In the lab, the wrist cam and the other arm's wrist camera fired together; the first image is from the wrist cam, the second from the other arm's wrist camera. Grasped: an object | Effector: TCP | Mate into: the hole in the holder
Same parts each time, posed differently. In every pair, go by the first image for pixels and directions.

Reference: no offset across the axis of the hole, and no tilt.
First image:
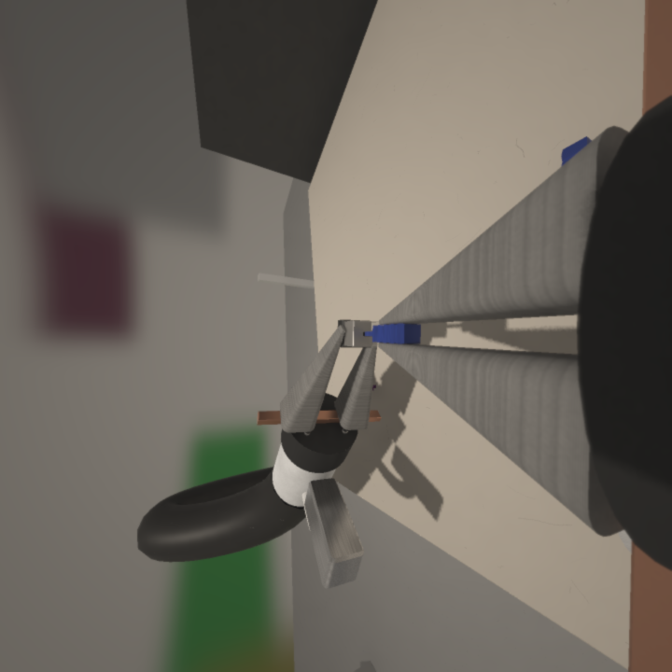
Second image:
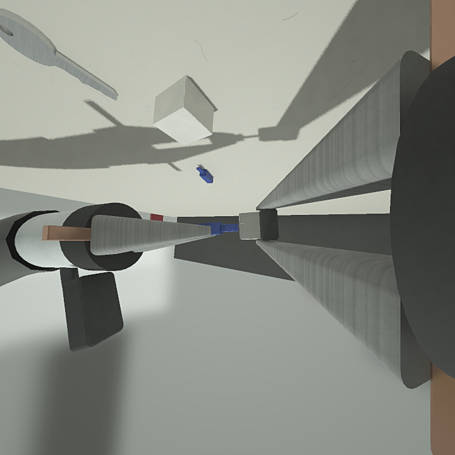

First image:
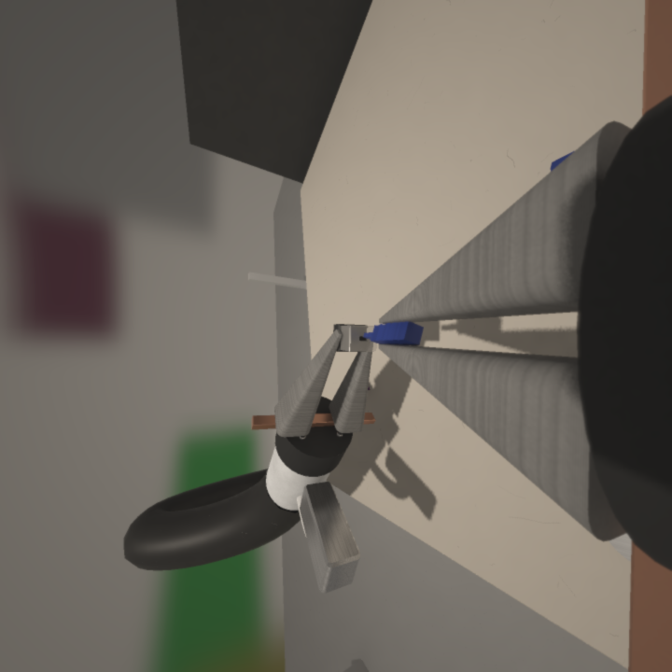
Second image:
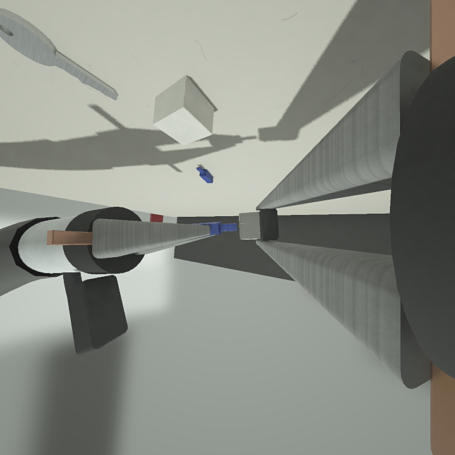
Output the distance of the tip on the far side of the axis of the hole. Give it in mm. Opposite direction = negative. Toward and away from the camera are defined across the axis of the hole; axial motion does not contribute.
0.7

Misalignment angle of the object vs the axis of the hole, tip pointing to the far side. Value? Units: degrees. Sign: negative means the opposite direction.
0

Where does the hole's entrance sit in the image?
(363, 338)

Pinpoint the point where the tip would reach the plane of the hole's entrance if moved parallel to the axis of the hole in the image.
(364, 336)

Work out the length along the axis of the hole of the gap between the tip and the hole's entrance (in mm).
3.9 mm
